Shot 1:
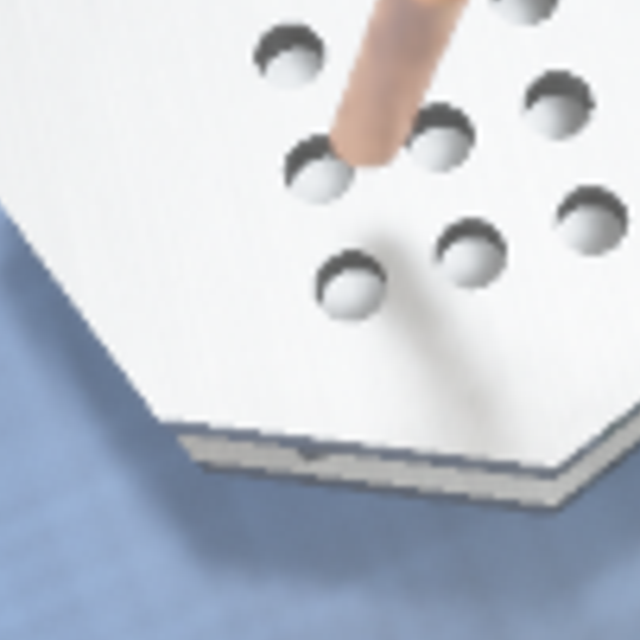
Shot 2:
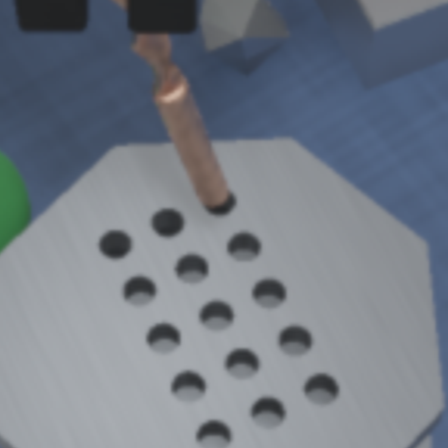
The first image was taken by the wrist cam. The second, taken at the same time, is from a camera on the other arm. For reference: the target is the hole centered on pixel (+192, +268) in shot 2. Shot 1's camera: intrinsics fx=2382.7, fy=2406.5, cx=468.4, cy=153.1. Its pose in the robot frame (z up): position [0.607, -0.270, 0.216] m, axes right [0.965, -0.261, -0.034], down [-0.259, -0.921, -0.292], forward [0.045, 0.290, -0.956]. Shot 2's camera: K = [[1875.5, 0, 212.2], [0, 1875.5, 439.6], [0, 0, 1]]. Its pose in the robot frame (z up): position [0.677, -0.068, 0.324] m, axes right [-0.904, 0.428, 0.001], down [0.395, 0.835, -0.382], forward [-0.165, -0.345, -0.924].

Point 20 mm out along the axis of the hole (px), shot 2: (191, 213)
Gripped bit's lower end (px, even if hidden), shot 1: (366, 136)

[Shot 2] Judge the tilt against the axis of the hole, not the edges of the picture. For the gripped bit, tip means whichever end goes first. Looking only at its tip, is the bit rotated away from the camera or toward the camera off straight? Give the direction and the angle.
Away from the camera, 2.7°

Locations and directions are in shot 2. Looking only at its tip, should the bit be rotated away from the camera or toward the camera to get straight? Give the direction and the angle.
Toward the camera, 2.7°
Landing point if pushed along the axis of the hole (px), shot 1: (381, 197)
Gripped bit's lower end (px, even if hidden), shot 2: (213, 193)
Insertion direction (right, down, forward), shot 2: [0.00, 0.38, 0.92]

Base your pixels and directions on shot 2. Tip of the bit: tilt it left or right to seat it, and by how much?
Left by 11.2°

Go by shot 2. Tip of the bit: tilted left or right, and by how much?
Right by 11.2°

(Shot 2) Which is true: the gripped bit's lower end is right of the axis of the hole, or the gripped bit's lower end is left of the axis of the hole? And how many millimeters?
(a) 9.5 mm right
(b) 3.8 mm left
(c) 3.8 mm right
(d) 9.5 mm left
c

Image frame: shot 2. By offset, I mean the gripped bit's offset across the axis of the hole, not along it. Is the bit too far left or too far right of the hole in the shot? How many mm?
Right, 3.8 mm
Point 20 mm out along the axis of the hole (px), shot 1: (426, 57)

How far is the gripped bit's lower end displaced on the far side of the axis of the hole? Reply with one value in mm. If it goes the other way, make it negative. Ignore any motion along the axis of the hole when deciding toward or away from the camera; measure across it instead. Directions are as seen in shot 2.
5.8

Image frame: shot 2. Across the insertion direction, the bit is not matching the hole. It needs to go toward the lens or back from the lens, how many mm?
Toward the lens, 5.8 mm.
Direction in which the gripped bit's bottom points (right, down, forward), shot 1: [-0.17, 0.30, 0.94]
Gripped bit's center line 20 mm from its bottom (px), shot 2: (189, 137)
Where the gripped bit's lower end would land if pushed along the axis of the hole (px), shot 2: (213, 239)
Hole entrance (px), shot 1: (439, 137)

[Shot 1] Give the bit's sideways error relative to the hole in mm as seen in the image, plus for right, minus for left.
-5.7 mm
